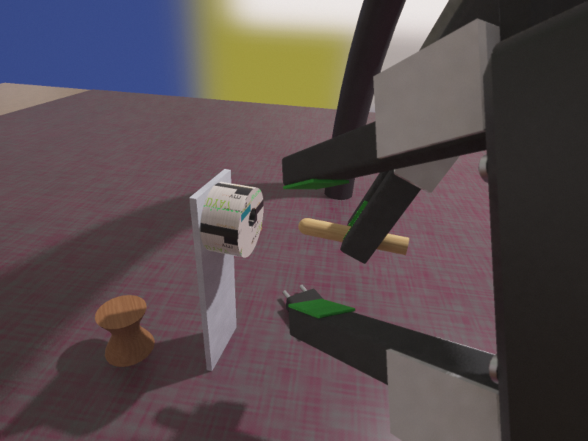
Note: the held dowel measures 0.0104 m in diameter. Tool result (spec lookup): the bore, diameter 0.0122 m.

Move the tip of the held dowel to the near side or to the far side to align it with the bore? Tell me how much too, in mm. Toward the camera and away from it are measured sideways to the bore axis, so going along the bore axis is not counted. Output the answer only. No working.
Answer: 0.5 mm to the far side

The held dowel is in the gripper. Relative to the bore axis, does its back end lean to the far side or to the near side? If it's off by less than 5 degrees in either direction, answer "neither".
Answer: neither

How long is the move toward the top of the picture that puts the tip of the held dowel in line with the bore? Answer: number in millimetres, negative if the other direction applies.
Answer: -0.7
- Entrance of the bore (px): (252, 217)
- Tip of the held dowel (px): (298, 224)
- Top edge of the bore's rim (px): (254, 208)
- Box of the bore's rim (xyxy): [248, 208, 255, 226]
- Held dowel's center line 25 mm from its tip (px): (338, 232)
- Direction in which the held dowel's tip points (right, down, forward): [-0.95, -0.19, 0.23]
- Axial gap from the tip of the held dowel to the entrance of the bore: 30.9 mm
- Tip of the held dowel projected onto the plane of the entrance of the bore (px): (252, 216)
